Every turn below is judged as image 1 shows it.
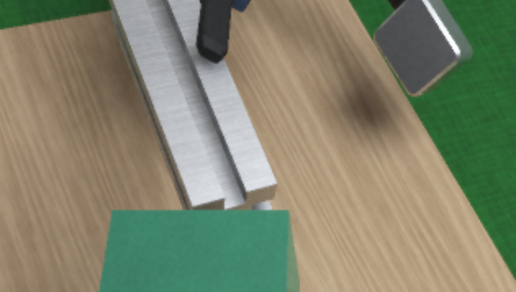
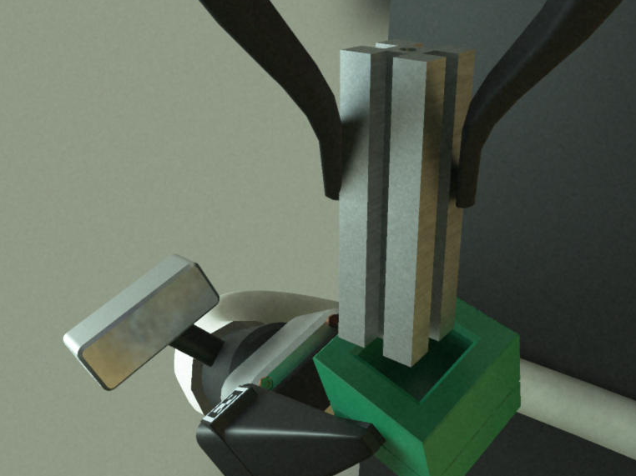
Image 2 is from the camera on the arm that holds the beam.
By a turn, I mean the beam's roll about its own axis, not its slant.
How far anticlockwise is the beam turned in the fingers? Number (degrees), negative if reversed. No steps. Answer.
28
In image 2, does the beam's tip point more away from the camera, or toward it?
away
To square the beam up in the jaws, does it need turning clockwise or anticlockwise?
clockwise
